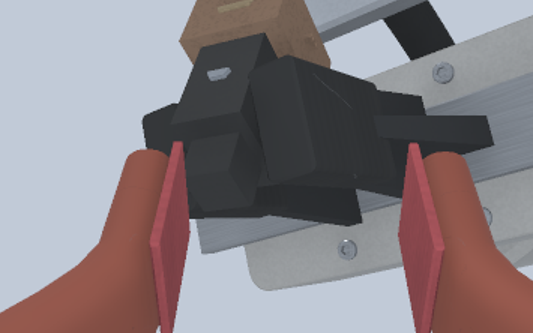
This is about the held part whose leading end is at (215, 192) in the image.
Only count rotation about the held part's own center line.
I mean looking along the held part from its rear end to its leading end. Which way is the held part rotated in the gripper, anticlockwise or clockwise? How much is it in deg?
12° anticlockwise
